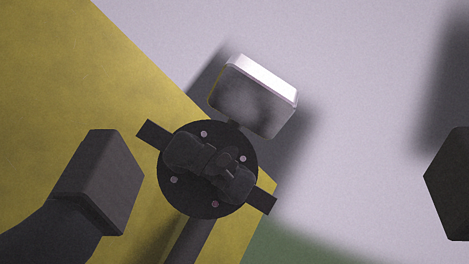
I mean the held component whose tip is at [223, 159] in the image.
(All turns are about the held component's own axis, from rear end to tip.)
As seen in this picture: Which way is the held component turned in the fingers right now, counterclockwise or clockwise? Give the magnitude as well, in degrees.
Clockwise, 15°

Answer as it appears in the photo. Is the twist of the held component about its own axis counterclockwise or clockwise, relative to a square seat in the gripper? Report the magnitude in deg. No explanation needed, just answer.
Clockwise, 15°

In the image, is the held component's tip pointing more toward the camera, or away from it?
Toward

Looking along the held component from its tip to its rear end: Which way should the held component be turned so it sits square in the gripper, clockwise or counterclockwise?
Counterclockwise
